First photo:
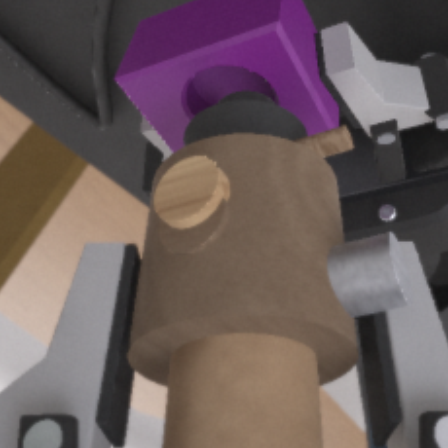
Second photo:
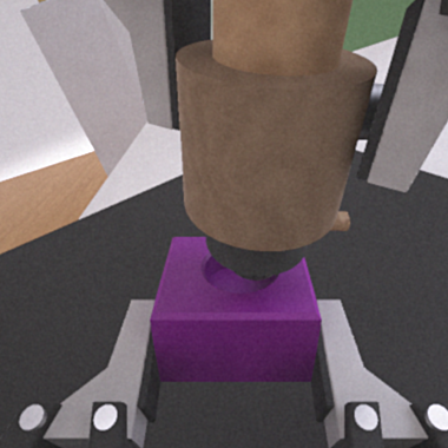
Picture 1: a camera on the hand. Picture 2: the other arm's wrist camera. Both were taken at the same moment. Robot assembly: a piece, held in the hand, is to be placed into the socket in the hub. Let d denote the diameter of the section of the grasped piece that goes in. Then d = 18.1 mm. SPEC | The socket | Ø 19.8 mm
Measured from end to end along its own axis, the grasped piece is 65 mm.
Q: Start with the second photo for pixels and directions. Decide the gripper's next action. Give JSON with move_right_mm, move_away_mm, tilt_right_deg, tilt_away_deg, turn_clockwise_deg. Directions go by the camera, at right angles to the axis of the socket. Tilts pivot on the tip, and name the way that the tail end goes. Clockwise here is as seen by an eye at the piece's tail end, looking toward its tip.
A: {"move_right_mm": -3.6, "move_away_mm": 1.3, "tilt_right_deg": -3, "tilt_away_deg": 7, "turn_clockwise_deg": 0}
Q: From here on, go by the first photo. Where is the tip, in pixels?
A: (246, 112)
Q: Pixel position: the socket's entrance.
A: (230, 104)
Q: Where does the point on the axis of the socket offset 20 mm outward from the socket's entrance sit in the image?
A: (217, 174)
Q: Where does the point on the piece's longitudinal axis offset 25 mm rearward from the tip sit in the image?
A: (245, 214)
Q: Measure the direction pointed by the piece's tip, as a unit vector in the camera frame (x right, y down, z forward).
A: [-0.01, -0.71, 0.70]
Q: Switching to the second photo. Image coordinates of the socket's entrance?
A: (240, 265)
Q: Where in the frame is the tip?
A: (253, 261)
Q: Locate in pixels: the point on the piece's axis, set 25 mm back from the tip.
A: (262, 180)
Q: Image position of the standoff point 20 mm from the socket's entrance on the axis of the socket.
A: (241, 200)
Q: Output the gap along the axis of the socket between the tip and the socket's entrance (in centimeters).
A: 0.25
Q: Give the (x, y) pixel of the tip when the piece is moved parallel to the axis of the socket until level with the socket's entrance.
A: (253, 268)
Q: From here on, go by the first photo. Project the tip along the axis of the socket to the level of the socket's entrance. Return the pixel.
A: (247, 104)
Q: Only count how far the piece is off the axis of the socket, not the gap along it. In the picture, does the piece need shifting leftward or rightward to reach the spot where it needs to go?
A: It needs shifting leftward.
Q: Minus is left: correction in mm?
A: -3.7 mm
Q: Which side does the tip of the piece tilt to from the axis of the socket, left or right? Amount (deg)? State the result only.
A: 6° left
